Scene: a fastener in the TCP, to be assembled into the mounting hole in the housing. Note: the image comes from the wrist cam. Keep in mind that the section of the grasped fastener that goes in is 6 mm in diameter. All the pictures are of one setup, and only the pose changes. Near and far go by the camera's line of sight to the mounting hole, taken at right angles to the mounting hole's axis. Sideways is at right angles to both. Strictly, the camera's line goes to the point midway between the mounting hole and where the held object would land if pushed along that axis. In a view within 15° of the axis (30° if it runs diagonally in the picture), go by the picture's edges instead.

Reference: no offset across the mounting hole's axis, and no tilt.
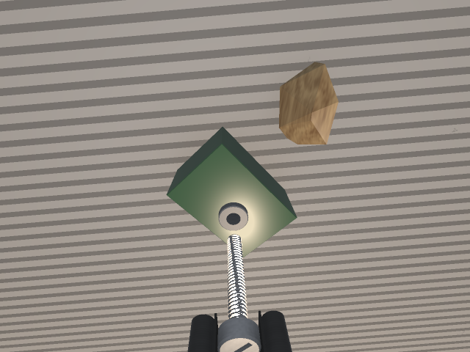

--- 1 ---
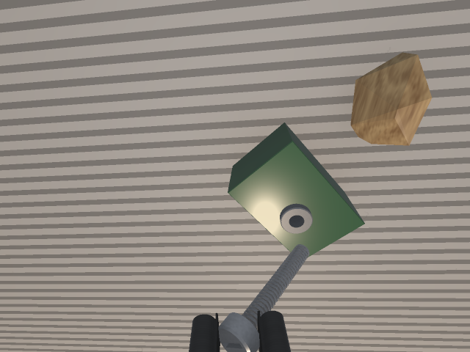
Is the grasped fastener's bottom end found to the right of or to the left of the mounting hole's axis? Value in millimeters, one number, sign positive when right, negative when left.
-0.5

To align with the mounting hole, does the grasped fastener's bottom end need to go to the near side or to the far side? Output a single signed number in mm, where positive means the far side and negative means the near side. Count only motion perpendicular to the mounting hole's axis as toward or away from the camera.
-1.8

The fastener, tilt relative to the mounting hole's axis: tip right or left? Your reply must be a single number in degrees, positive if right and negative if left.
31.7

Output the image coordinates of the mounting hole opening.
(296, 221)

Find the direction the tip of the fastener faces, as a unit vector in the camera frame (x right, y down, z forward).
[0.60, -0.35, 0.71]

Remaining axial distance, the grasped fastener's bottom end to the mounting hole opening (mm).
16.3 mm

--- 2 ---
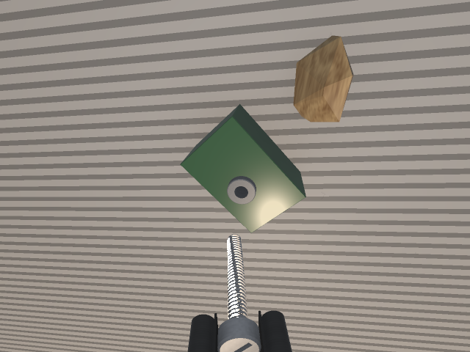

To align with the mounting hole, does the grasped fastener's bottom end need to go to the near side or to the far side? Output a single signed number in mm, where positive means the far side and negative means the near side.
-9.2

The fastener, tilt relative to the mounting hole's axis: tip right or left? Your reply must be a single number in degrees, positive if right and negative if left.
-9.1

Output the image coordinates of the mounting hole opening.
(241, 192)

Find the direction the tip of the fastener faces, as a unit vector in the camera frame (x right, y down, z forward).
[-0.03, -0.42, 0.91]

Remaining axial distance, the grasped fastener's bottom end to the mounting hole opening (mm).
23.8 mm

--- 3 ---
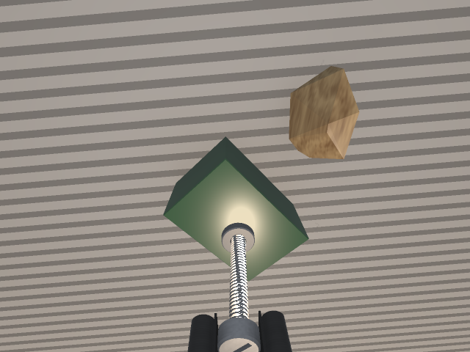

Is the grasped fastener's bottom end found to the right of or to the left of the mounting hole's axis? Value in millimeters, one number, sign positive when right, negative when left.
0.1

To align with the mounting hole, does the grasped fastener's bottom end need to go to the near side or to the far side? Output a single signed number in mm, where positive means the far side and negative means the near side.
1.3

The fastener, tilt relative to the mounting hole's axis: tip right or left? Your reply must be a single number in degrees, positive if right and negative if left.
2.3

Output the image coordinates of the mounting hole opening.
(238, 241)

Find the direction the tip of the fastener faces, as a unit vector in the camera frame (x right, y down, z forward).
[0.01, -0.42, 0.91]

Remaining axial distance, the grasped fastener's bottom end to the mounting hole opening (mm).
0.3 mm

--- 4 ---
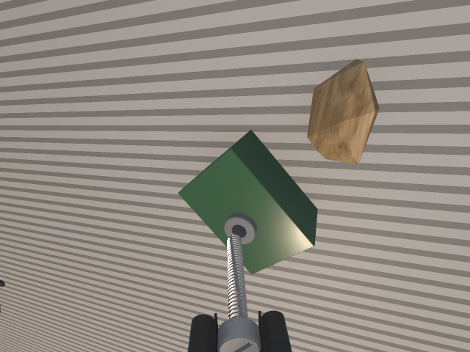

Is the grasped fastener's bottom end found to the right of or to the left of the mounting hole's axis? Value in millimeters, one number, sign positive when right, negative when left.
-0.1

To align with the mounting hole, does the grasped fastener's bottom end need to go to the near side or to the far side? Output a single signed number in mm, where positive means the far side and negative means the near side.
-1.2

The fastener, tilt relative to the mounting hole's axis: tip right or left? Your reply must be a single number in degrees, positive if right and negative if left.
-18.9

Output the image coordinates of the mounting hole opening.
(239, 231)

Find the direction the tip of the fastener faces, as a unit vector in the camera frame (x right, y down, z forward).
[-0.03, -0.42, 0.91]

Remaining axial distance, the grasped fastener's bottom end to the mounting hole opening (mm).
4.6 mm

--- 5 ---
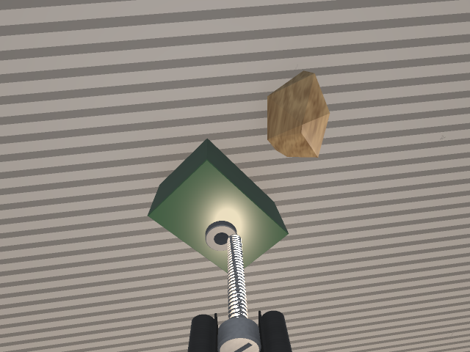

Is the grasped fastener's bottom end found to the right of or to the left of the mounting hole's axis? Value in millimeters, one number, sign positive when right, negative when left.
5.4

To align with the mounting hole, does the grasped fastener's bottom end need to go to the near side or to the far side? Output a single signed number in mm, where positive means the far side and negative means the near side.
2.6

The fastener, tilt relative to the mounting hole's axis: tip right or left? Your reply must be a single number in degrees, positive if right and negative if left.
3.6

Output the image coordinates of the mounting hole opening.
(221, 238)

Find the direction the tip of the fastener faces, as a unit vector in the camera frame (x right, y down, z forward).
[-0.03, -0.42, 0.91]

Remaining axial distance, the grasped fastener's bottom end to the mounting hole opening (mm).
4.8 mm

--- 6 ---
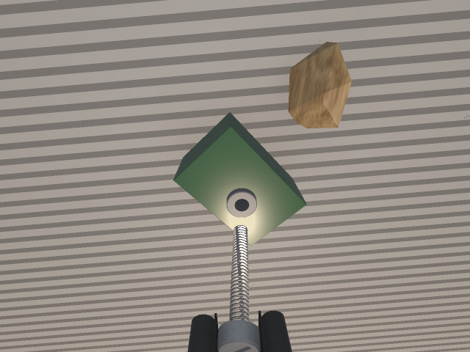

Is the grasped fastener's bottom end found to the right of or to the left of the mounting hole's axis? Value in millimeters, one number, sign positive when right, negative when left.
-1.5

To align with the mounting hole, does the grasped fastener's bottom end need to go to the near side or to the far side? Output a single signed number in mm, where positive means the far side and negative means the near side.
-2.3

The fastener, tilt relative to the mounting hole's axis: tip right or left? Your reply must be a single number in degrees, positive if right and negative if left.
4.2

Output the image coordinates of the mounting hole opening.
(241, 205)

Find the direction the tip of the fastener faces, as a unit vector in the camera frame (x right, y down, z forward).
[0.03, -0.54, 0.84]

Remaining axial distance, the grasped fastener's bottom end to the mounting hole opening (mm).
15.2 mm
